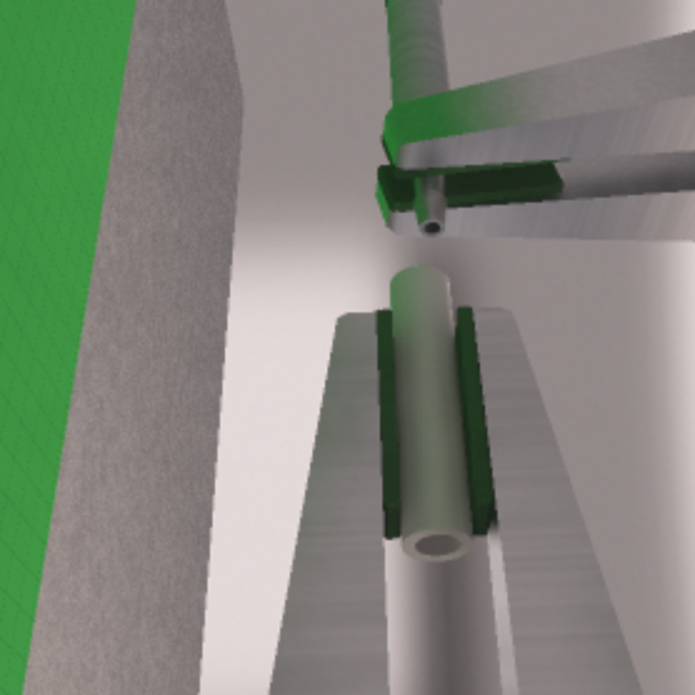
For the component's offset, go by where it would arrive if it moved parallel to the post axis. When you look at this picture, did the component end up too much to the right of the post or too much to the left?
left
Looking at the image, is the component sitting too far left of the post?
Yes
